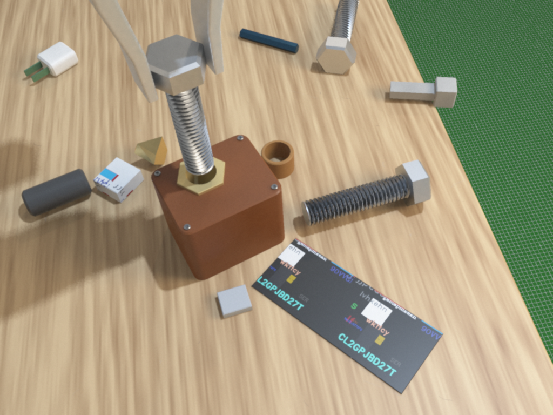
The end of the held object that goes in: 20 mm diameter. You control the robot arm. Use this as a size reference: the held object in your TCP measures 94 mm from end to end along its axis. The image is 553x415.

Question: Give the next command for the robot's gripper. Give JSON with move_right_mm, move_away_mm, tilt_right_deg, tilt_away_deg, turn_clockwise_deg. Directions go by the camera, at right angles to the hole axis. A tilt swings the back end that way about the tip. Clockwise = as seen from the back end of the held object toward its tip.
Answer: {"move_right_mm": -0.4, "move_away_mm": 0.1, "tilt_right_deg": 0, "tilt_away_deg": 0, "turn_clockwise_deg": 0}
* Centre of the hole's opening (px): [201, 172]
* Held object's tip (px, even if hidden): [199, 164]
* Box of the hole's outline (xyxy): [185, 160, 216, 184]
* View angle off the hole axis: 40°
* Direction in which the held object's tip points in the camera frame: [0.05, 0.58, 0.81]
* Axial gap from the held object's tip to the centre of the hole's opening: 8.1 mm
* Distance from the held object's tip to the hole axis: 0.4 mm
